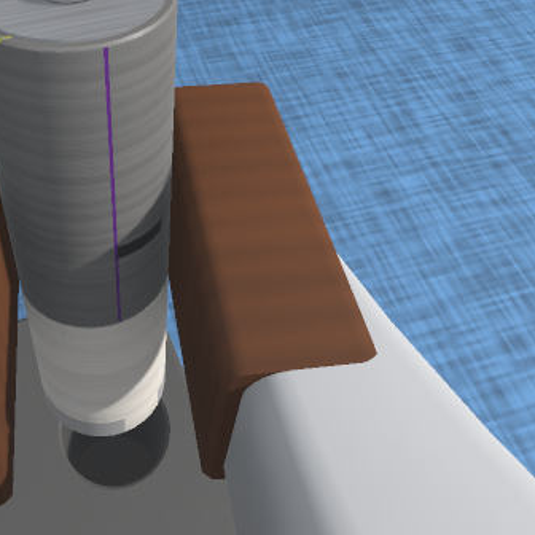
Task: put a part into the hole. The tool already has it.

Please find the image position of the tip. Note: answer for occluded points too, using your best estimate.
(104, 378)
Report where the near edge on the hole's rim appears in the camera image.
(117, 485)
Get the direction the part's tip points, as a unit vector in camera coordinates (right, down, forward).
[0.00, 0.74, 0.67]
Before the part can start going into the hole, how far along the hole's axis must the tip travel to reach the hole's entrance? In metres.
0.028 m
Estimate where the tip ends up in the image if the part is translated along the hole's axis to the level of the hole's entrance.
(108, 443)
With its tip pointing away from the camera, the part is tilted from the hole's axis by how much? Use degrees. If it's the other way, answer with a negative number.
-10
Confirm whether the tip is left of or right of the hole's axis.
left
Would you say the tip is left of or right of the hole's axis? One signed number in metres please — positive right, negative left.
-0.001
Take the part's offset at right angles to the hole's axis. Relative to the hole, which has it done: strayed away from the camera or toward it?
toward
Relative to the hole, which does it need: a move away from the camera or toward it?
away
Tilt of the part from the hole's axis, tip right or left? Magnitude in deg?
right, 1°
